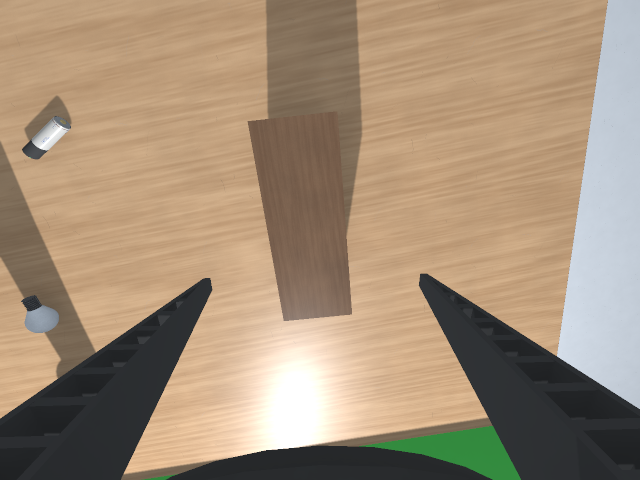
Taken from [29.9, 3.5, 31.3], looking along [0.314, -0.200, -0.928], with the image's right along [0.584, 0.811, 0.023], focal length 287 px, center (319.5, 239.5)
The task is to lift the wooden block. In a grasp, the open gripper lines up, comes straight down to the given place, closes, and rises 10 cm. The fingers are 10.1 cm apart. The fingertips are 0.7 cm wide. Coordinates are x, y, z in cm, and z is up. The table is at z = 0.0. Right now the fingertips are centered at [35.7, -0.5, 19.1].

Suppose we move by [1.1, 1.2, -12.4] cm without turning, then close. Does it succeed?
No
